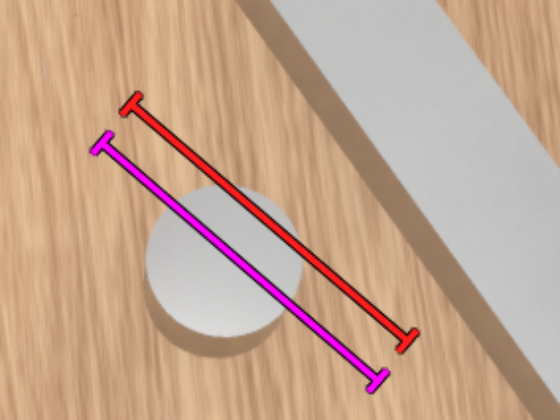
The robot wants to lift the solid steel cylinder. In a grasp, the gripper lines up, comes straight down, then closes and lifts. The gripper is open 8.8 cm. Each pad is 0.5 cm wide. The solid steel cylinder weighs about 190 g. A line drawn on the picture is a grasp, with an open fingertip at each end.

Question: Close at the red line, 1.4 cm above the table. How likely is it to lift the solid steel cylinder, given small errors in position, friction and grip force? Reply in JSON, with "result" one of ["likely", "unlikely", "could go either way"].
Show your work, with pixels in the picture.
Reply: Open fingertips: (131, 104) and (407, 340)
Way in: clear.
The fingers overlap it by 1.0 cm from their tips.
They meet a corner or a slope.
That's too steep for friction to hold.
Answer: {"result": "unlikely"}
